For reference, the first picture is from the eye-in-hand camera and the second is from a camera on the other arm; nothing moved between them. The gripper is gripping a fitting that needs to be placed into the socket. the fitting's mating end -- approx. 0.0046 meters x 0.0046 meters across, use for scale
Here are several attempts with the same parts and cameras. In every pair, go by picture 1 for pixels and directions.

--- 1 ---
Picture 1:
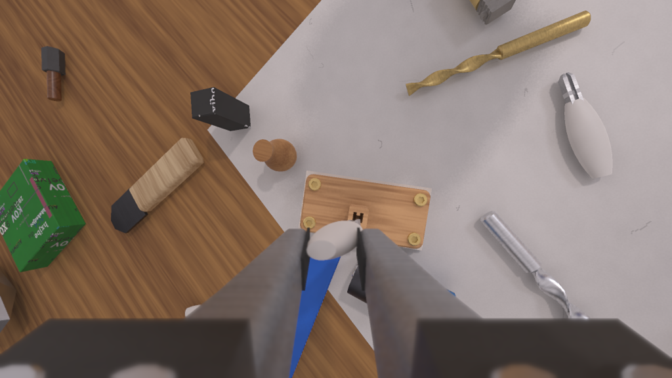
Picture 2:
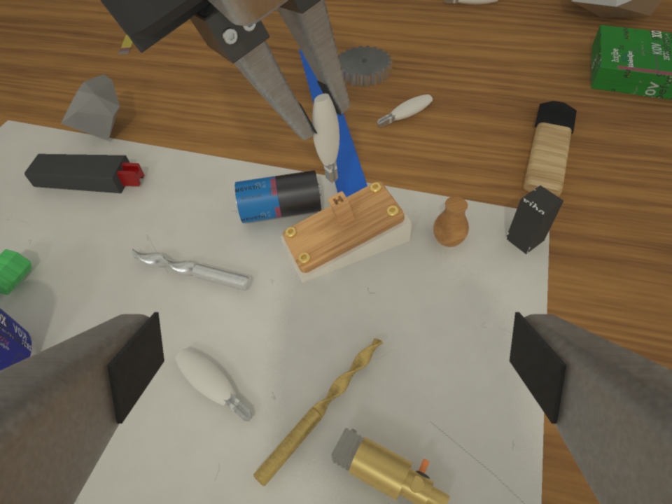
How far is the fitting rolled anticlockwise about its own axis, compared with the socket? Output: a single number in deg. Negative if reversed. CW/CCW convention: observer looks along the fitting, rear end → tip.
14

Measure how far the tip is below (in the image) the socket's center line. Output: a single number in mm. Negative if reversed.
1.0

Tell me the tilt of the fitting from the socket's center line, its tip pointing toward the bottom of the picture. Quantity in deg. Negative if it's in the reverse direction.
2

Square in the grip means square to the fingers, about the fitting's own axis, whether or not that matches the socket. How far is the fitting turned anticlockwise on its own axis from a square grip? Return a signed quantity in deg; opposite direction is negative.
5

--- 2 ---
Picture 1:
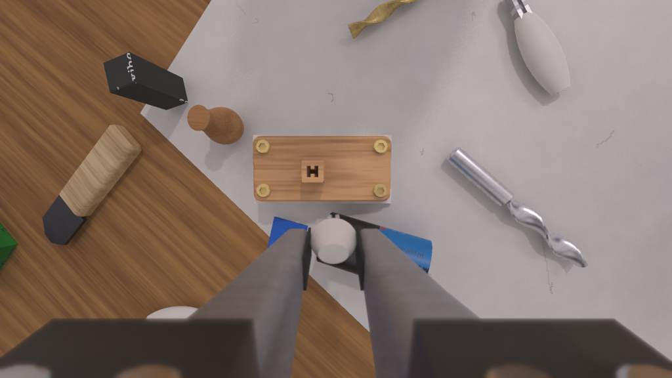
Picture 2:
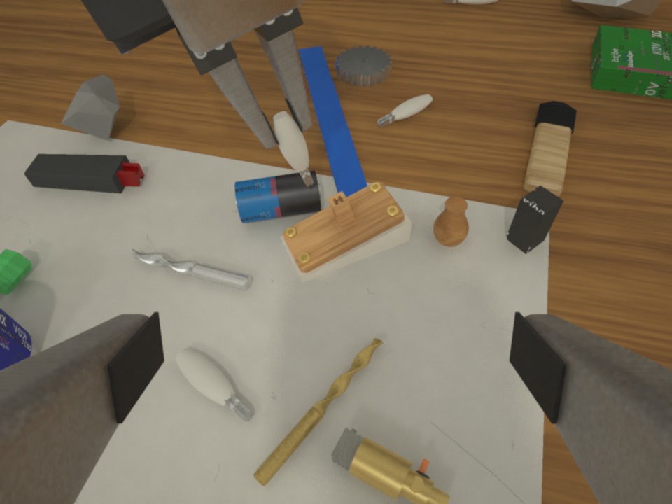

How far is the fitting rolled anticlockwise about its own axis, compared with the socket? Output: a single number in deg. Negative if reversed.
1

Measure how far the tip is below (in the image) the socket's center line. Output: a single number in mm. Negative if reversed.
20.4

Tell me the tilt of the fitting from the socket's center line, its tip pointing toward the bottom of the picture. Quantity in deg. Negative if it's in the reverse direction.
-1

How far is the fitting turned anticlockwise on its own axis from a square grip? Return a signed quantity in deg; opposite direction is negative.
1

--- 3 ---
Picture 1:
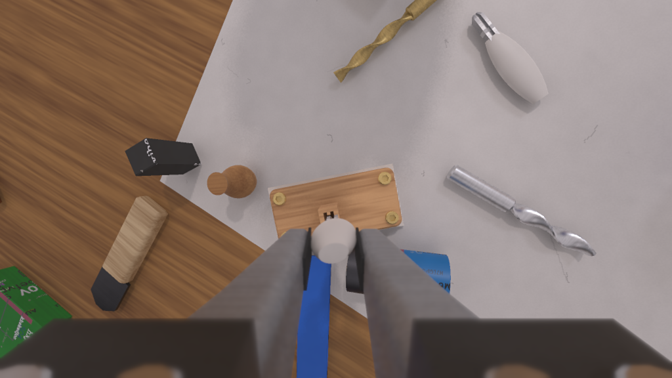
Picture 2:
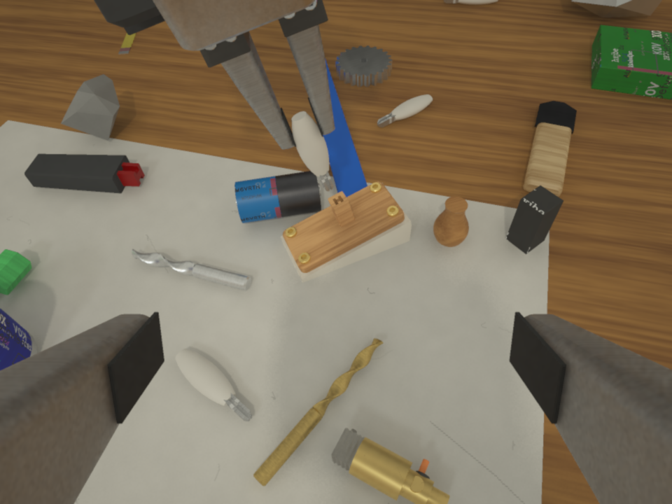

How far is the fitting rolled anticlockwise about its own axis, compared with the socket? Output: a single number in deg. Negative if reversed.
2

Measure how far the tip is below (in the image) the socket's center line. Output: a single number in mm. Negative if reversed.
-0.4

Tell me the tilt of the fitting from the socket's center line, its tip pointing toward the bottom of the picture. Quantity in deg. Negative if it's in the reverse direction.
0

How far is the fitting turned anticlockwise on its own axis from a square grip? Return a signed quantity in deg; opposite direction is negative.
13
